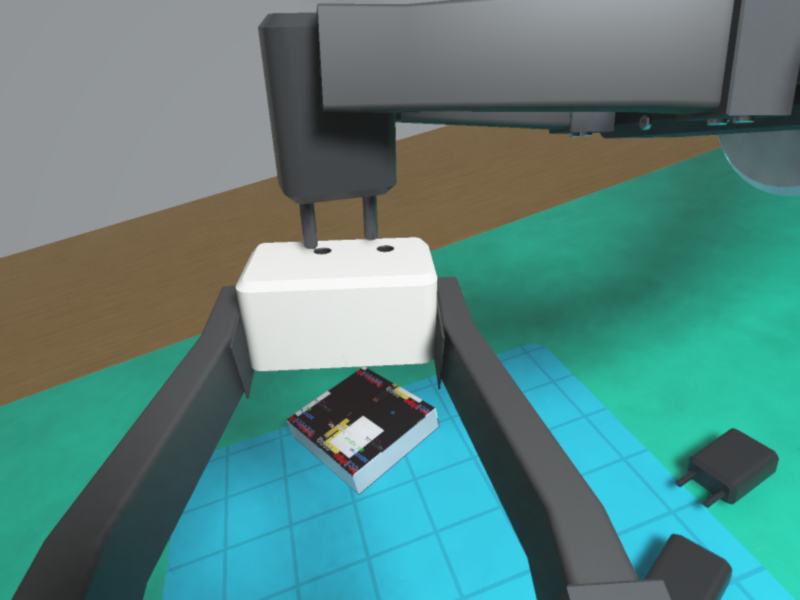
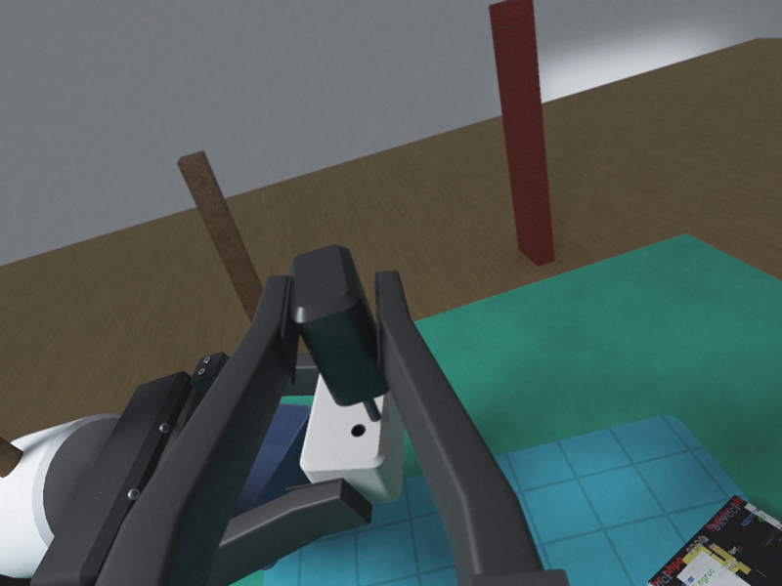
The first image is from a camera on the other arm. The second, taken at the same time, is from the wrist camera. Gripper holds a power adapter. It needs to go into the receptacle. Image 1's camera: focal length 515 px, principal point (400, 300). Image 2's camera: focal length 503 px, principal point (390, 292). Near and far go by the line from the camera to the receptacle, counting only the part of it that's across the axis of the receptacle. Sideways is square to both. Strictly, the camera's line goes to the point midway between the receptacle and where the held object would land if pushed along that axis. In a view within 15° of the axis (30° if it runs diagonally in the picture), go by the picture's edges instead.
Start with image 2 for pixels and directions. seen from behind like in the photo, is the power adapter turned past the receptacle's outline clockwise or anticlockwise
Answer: anticlockwise

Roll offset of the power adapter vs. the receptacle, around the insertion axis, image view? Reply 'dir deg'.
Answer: ccw 16

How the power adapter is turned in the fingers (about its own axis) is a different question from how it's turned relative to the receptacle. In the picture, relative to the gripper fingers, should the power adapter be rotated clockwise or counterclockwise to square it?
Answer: It should be rotated clockwise.

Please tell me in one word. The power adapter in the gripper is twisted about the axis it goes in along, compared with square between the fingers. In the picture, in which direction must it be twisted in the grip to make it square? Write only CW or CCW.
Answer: CW

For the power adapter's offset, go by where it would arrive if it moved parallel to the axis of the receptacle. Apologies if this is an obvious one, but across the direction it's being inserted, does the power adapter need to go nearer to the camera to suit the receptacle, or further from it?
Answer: nearer

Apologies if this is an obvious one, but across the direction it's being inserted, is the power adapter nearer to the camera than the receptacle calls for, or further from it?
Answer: further

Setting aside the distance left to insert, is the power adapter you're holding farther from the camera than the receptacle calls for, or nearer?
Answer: Farther

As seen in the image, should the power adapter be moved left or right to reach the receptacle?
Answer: Left

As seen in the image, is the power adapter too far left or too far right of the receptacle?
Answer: Too far right

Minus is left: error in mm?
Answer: 5.0 mm
